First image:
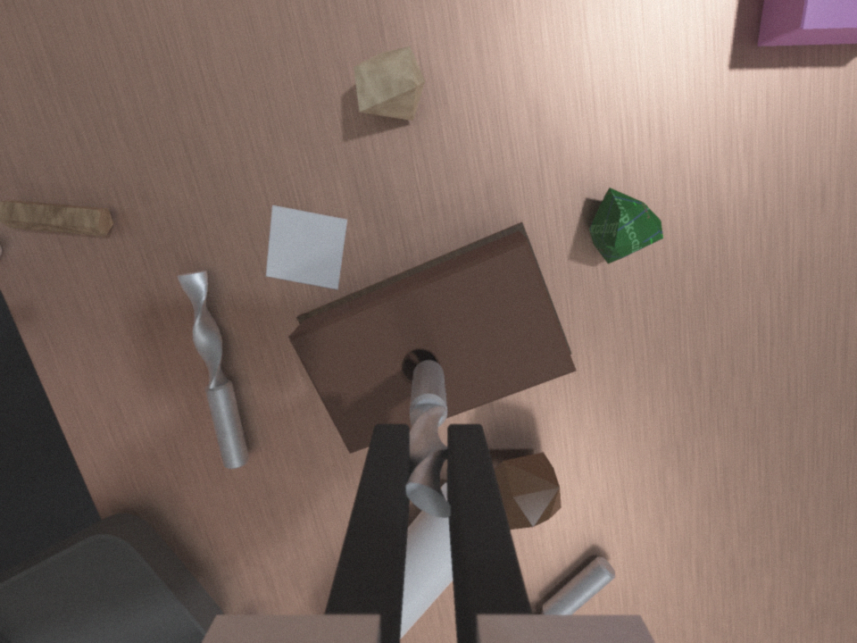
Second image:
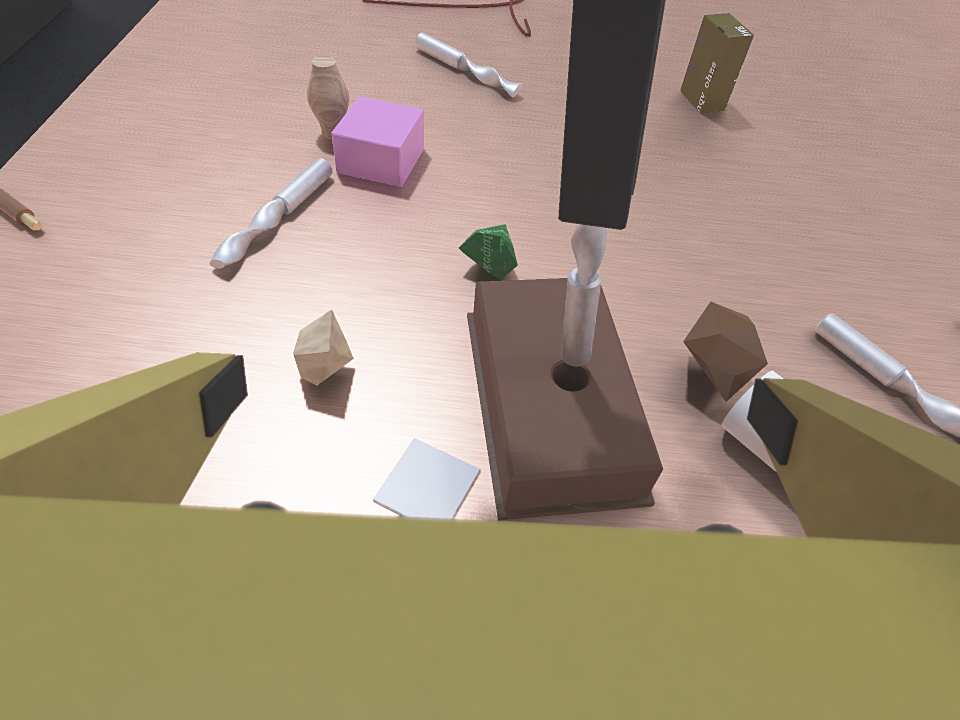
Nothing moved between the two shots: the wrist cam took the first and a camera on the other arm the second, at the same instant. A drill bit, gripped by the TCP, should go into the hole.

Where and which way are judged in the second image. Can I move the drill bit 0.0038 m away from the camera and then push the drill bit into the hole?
No. That move goes the wrong way. Tilt the drill bit's rear end 6° right and 3° towards the camera, pivoting on its leading end. Move the drill bit 0.0038 m towards the camera. Then push it straight in.
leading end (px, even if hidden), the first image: (428, 374)
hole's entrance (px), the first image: (419, 367)
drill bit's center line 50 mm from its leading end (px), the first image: (428, 423)
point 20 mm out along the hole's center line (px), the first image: (416, 388)
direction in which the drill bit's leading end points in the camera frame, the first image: [0.00, -0.19, 0.98]
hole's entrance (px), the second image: (570, 375)
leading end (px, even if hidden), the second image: (575, 357)
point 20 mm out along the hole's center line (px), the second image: (580, 342)
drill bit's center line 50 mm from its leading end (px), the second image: (587, 255)
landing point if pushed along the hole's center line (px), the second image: (572, 368)
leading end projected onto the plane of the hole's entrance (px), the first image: (429, 367)

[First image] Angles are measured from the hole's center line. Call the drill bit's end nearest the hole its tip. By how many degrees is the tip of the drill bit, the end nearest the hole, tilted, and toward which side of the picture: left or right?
2° to the left

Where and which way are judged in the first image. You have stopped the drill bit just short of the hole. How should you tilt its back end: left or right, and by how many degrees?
Left, 2°
